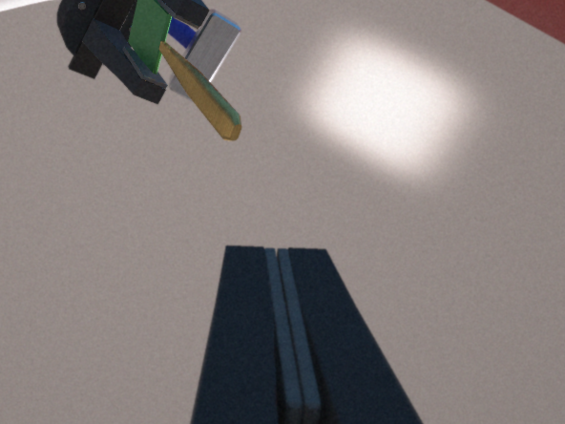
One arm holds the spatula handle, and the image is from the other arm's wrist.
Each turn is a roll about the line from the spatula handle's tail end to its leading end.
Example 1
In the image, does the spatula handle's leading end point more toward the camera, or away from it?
Toward

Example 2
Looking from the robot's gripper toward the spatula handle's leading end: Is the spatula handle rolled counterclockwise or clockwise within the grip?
Clockwise

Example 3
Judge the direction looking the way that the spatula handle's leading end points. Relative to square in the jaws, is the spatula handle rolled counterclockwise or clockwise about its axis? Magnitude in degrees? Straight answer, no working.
16 degrees clockwise
